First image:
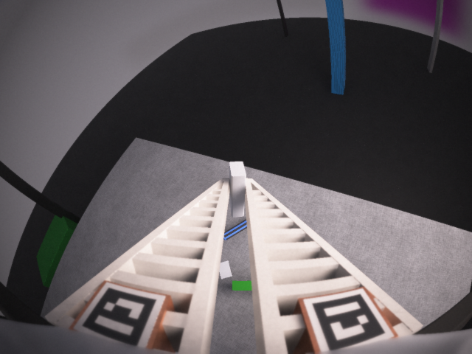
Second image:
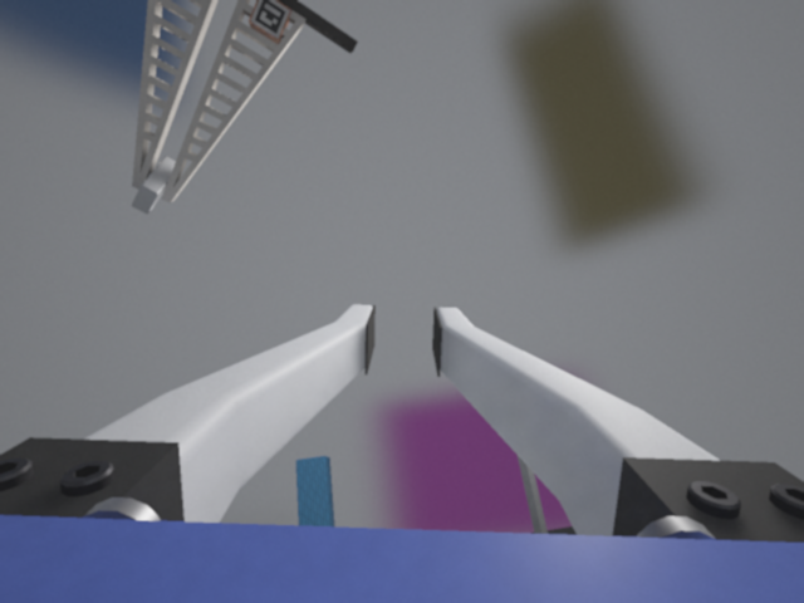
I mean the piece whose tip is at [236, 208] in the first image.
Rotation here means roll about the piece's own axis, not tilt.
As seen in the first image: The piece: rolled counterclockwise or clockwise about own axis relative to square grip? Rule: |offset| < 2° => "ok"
Counterclockwise
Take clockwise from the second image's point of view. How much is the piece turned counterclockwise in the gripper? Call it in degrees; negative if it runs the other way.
-7.7
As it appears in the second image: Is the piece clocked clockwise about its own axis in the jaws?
Yes
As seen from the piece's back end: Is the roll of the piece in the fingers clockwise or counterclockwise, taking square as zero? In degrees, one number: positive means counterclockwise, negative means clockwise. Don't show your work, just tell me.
7.7
